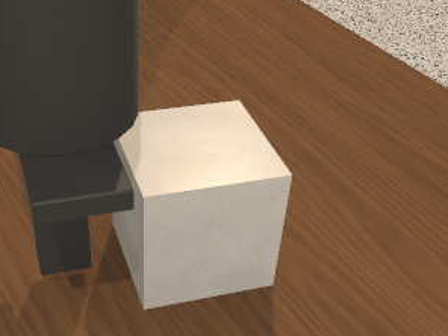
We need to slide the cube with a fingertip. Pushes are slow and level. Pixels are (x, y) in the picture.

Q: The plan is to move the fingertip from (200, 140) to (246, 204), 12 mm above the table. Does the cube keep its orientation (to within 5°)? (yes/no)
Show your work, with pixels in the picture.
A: In the picture, it goes mostly down.
The center of mass is at (192, 202). Projected to the push's height, it's at (191, 227).
The push's line passes right of the center of mass.
Pushing down, right of the center of mass, turns it clockwise.
Answer: no
